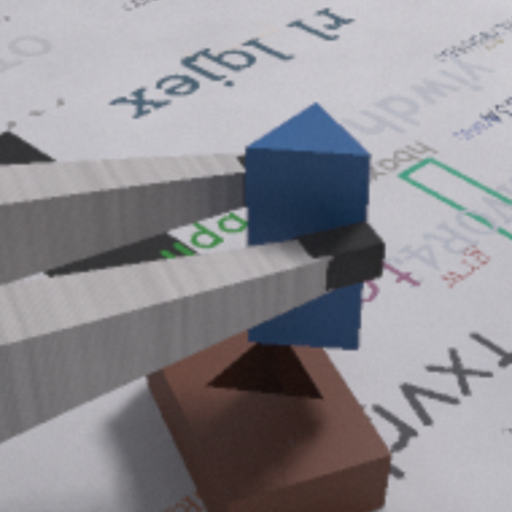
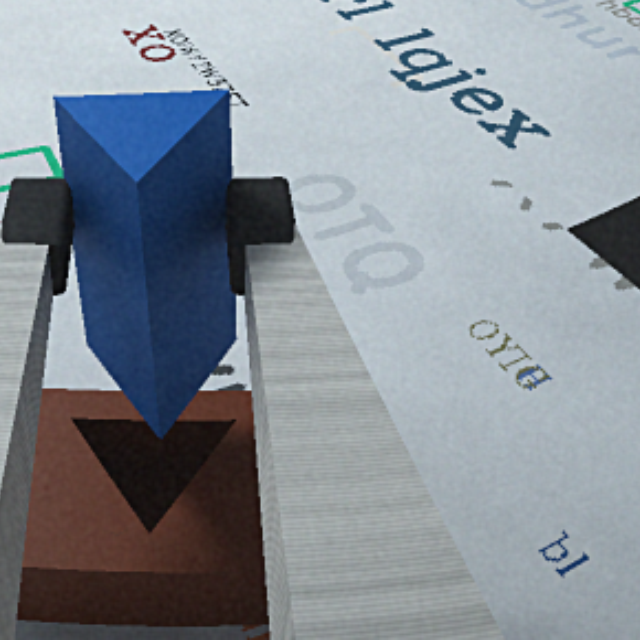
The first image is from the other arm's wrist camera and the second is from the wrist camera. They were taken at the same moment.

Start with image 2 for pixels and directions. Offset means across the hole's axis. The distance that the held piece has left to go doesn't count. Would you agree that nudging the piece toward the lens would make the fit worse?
No

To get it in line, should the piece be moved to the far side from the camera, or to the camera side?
To the camera side, 7.7 mm.

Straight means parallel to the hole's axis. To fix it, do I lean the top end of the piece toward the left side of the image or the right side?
Right side

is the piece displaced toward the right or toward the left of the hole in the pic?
toward the right

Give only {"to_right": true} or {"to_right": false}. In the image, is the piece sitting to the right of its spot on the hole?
{"to_right": true}

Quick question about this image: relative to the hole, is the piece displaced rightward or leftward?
It's displaced rightward.
